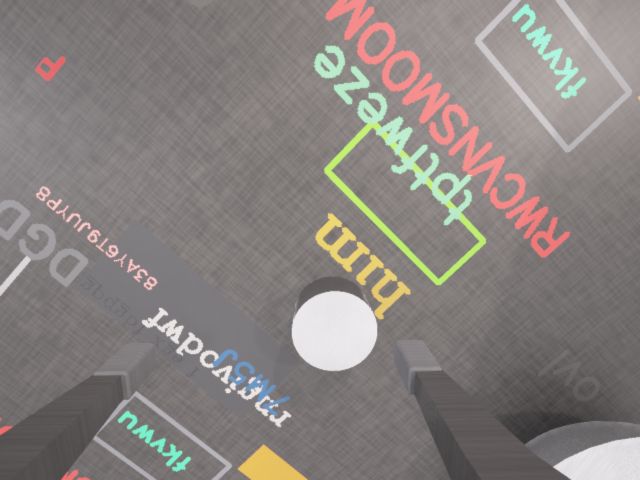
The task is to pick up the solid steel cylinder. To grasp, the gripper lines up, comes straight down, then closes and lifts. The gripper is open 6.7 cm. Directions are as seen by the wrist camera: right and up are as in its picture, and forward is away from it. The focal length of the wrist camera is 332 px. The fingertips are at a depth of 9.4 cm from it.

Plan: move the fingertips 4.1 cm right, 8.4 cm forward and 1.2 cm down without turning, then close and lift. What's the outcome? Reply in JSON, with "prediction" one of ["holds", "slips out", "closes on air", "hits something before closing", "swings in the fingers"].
{"prediction": "hits something before closing"}

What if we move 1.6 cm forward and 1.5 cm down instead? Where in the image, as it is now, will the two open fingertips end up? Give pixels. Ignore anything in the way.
(179, 382) and (383, 379)

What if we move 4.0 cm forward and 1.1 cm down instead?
(205, 348) and (372, 346)

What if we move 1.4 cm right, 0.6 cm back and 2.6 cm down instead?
(196, 461) and (450, 455)
